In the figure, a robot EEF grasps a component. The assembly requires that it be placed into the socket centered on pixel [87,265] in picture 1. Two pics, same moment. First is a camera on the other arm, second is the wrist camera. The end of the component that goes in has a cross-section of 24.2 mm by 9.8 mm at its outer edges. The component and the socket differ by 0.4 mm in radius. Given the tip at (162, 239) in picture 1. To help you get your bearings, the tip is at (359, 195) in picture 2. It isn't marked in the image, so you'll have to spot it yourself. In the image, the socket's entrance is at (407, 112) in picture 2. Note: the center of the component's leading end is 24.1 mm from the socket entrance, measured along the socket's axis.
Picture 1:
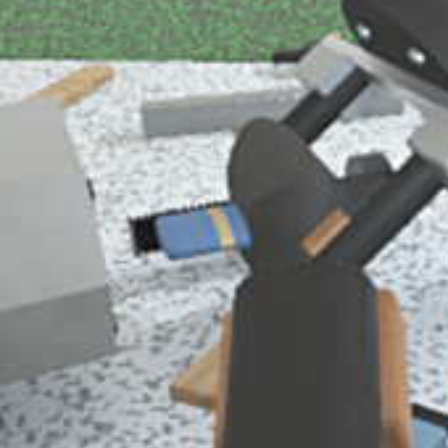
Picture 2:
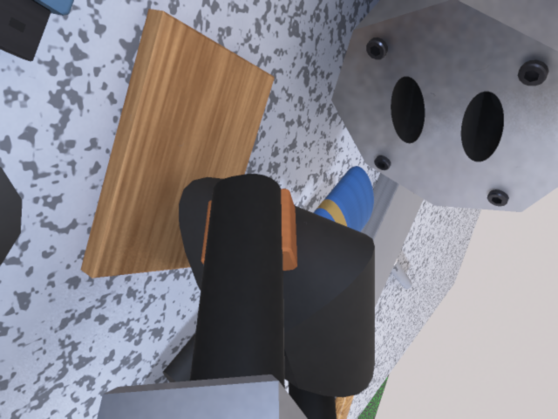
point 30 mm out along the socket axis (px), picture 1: (193, 240)
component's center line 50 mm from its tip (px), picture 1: (323, 209)
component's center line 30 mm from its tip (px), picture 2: (304, 267)
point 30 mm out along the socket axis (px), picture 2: (358, 183)
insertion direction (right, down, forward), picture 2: [0.56, -0.72, 0.41]
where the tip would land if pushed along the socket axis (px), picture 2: (395, 142)
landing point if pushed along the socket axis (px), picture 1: (80, 258)
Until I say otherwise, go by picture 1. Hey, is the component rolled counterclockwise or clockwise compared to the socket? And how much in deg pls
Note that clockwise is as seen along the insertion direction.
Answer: 0 degrees
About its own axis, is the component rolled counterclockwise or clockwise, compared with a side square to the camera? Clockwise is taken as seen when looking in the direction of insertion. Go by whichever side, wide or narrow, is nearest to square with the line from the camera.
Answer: counterclockwise
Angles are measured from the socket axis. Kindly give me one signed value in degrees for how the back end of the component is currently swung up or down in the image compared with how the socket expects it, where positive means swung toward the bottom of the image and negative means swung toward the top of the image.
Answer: +3°
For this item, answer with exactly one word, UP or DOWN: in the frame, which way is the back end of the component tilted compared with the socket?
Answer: DOWN
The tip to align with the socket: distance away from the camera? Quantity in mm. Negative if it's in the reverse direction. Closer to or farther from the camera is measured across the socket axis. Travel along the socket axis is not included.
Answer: -14
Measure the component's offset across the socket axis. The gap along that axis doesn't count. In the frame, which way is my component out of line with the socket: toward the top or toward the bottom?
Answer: top
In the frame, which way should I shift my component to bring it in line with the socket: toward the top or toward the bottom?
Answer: bottom
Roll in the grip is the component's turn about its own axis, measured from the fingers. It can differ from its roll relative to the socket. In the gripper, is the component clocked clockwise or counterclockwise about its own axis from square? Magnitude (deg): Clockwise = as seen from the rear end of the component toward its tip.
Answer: 0 degrees
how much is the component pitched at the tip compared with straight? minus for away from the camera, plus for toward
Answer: -5°
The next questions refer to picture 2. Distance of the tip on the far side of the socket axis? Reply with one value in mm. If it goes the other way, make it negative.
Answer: 14
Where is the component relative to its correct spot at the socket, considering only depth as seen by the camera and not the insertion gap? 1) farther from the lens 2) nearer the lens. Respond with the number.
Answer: 1
